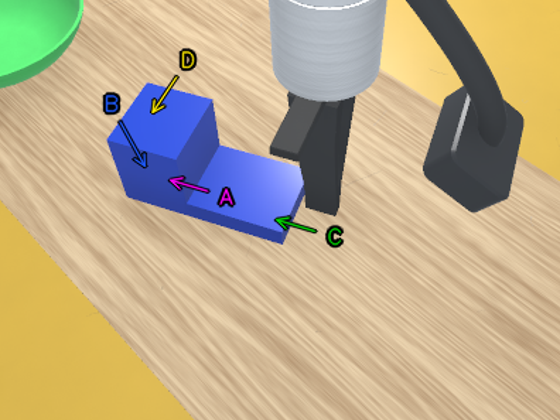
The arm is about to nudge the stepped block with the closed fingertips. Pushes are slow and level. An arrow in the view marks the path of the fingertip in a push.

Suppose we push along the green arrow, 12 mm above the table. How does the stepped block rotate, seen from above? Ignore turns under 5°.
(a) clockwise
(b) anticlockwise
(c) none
c
